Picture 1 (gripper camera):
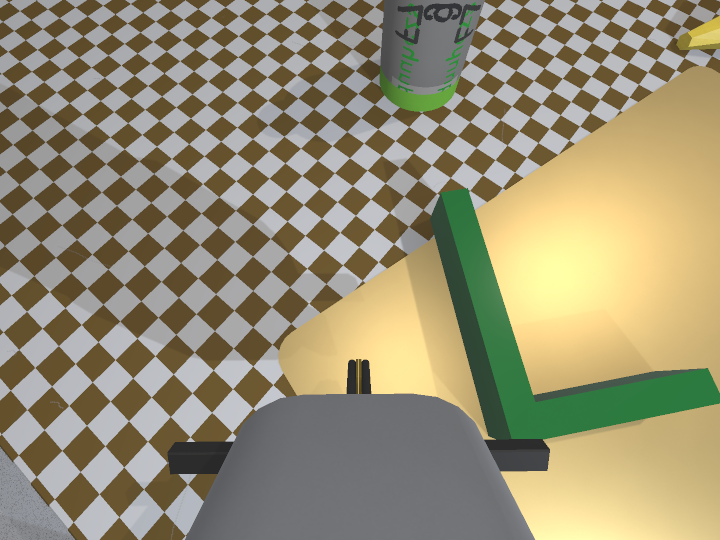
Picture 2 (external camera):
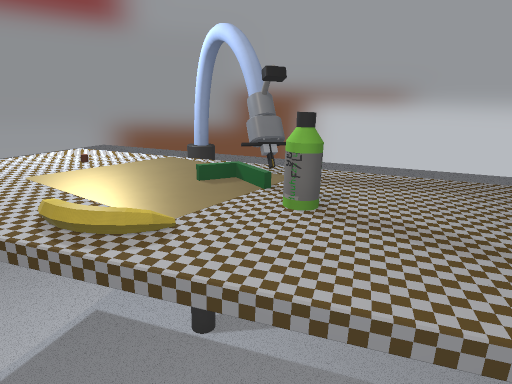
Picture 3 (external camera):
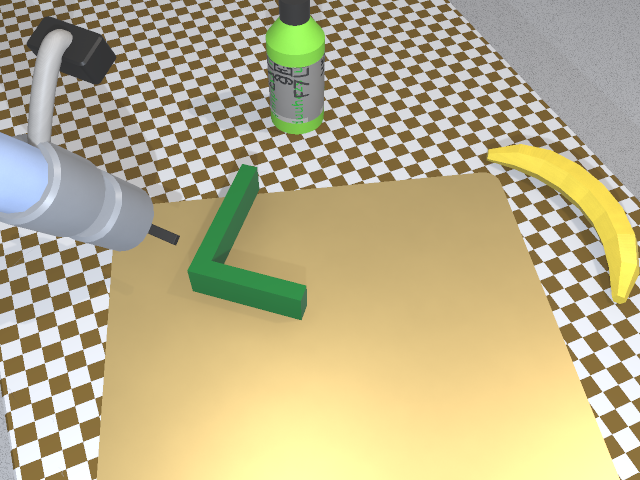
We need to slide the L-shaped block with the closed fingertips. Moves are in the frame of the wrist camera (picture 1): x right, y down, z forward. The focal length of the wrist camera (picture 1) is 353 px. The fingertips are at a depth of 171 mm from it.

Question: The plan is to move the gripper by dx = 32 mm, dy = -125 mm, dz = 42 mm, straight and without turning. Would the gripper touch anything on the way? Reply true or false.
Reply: false

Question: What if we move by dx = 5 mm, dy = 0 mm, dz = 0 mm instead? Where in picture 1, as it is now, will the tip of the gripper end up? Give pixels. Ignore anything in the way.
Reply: (368, 373)

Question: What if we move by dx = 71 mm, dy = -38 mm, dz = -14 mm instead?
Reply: (519, 298)
